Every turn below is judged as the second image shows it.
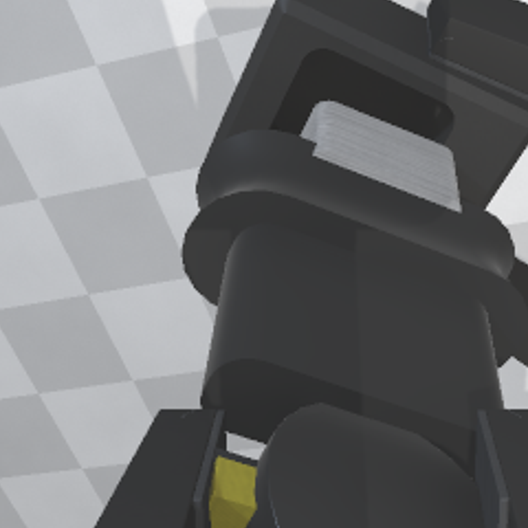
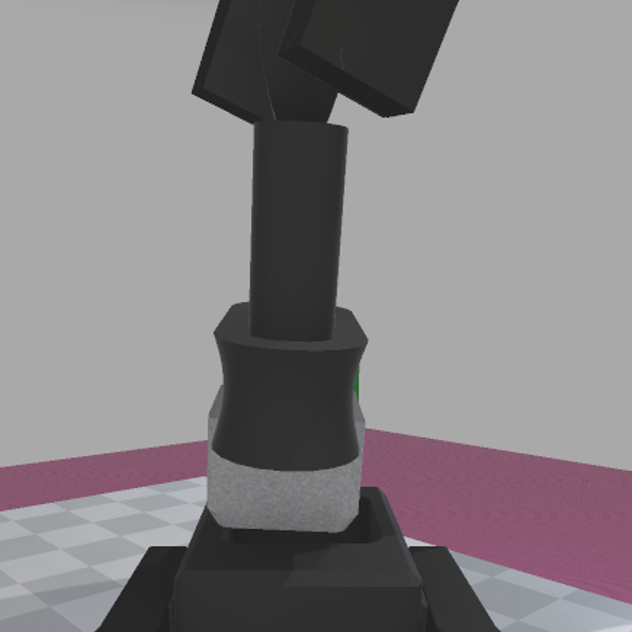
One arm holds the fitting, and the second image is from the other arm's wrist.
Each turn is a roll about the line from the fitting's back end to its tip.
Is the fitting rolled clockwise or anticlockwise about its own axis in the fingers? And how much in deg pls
Clockwise, 24°
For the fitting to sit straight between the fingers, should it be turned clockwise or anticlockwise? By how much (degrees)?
Anticlockwise, 24°
